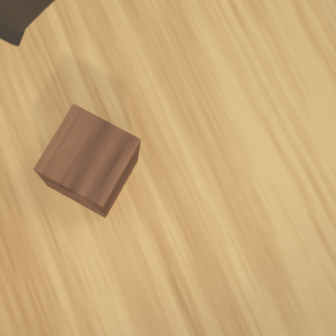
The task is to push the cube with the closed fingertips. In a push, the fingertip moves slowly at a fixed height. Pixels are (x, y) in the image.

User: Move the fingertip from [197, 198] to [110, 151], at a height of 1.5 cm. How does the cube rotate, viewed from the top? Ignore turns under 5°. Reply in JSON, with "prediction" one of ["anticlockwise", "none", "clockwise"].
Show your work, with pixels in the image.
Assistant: In the image, it goes mostly left.
The center of mass is at [90, 164].
The push's line passes above the center of mass.
Pushing left, above the center of mass, turns it counterclockwise.
Answer: {"prediction": "anticlockwise"}
